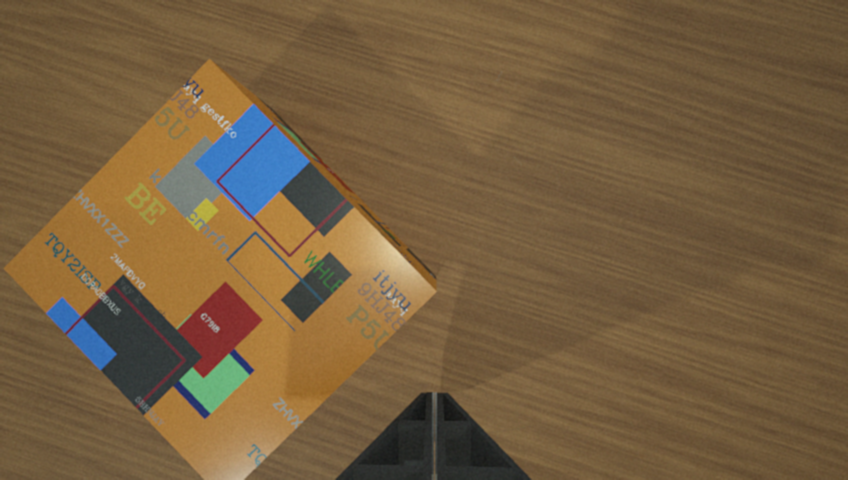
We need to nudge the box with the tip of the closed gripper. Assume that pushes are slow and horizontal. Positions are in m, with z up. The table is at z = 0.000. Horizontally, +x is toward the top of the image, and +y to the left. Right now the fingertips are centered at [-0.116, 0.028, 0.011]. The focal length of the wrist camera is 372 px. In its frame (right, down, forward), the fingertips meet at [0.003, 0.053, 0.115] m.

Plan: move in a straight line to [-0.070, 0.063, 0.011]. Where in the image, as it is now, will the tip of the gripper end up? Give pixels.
[321, 259]

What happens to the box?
It slides, and turns counterclockwise by about 15° (seen from above).
